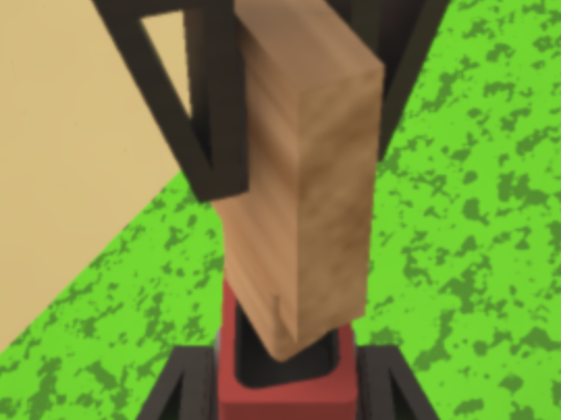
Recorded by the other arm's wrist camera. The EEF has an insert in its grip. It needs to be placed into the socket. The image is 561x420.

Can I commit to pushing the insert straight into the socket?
No. Turn the insert 25° clockwise, as seen from its back end. Then push it straight in.
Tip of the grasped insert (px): [284, 319]
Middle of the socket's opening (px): [286, 328]
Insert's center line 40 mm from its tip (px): [283, 26]
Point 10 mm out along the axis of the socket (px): [286, 268]
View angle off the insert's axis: 39°
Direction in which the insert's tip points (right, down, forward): [0.01, 0.75, 0.66]
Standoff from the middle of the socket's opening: 1 mm
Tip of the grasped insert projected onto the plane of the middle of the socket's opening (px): [284, 327]
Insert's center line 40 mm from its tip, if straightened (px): [284, 26]
